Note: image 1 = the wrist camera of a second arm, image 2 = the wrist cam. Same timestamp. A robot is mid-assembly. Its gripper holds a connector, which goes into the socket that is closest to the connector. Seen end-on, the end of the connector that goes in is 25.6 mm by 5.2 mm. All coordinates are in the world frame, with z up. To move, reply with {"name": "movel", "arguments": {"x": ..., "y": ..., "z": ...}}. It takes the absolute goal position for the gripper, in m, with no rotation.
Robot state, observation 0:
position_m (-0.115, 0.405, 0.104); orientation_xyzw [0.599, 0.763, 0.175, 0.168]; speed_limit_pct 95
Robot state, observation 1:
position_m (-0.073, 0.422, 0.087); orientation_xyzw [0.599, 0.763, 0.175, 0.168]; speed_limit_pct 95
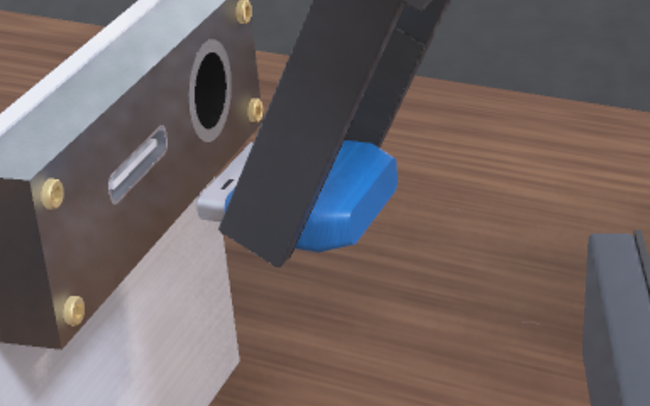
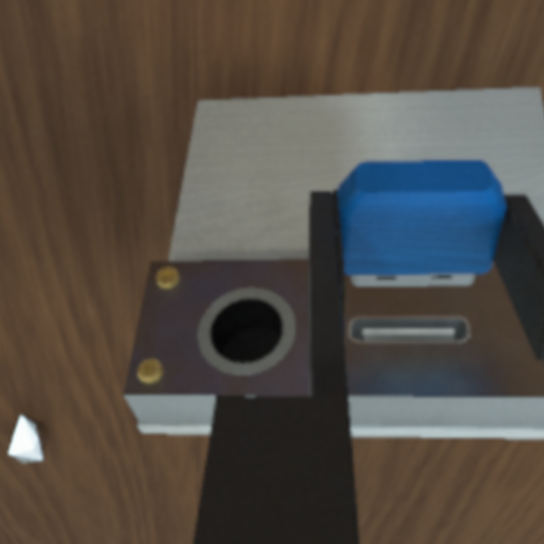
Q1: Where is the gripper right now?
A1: (-0.073, 0.422, 0.087)
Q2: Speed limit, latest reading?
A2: 95%
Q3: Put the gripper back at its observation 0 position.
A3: {"name": "movel", "arguments": {"x": -0.115, "y": 0.405, "z": 0.104}}
